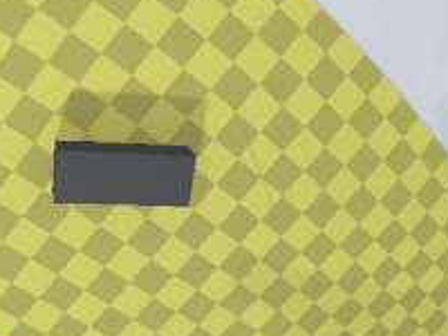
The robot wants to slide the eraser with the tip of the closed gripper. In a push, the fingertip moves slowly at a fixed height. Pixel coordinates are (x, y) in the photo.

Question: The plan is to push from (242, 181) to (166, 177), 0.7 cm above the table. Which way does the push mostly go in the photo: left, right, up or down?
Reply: left

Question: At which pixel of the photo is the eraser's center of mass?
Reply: (123, 173)

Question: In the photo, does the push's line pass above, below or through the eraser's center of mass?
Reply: Through it

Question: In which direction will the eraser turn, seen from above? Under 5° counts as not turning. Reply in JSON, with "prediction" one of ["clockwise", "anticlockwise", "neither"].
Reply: {"prediction": "neither"}
